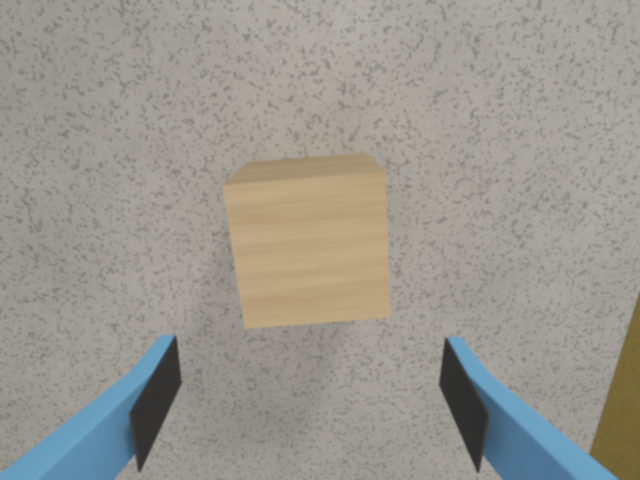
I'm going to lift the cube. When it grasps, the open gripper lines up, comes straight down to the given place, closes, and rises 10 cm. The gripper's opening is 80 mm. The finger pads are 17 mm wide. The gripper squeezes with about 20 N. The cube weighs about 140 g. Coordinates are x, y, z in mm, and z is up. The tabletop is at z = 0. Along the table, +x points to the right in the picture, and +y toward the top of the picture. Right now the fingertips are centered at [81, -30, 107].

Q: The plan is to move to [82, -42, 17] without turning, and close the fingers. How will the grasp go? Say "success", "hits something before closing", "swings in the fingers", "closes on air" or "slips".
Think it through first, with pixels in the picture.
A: Open fingertips: [238, 276] and [391, 277]
Their height above the table: 17 mm
Way in: clear.
The fingers overlap it by 45 mm from their tips.
Width at the pads: 61 mm
Once gripped, the pads press on it head-on.
Weight: about 140 g
Center of mass: [311, 231], 29 mm horizontally from the middle of where it's gripped
The pads can hold that.
Answer: success
